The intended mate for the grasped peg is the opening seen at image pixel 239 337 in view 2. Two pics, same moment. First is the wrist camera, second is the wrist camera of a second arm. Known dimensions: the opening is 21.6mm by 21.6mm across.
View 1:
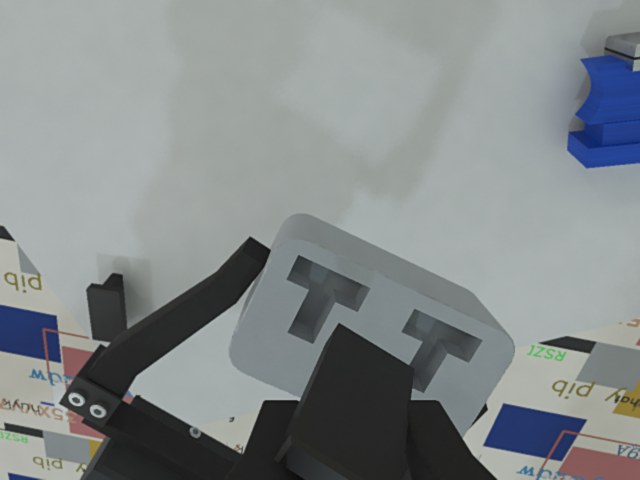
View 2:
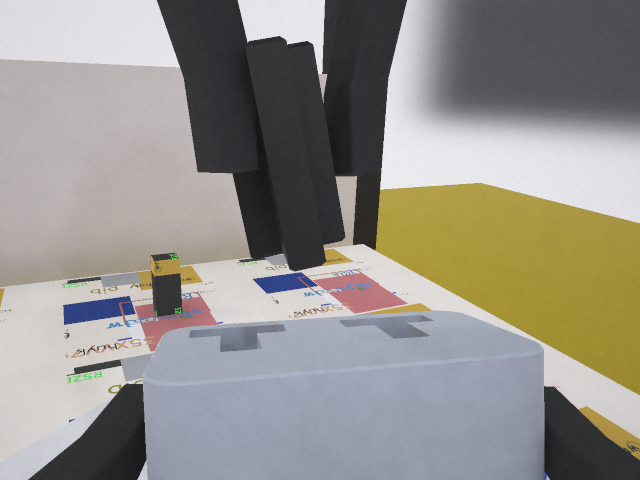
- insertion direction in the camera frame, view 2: [0.03, 1.00, 0.05]
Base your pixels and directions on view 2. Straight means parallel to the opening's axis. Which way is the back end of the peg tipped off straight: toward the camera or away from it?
The back end is tipped toward the camera.
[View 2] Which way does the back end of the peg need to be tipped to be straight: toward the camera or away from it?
The back end needs to be tipped away from the camera.
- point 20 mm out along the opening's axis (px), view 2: (235, 244)
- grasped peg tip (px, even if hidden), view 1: (355, 373)
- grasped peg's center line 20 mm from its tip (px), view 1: (339, 426)
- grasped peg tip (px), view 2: (301, 255)
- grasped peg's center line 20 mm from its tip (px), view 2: (283, 159)
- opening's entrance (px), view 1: (317, 305)
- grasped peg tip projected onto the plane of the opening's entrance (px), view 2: (304, 339)
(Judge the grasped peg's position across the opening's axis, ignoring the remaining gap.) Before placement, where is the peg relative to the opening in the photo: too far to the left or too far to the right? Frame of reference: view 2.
It's too far to the right.
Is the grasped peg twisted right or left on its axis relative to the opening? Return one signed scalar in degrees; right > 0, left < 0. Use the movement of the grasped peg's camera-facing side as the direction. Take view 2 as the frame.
-3
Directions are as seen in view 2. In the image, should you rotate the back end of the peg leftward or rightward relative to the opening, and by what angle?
Rightward, 10°
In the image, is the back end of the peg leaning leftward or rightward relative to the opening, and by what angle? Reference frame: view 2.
Leftward, 10°
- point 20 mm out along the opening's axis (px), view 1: (317, 337)
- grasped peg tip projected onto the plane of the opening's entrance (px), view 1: (351, 342)
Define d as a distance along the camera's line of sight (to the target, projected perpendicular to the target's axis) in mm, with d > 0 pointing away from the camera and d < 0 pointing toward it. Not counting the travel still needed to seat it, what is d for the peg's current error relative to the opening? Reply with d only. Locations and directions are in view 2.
-4
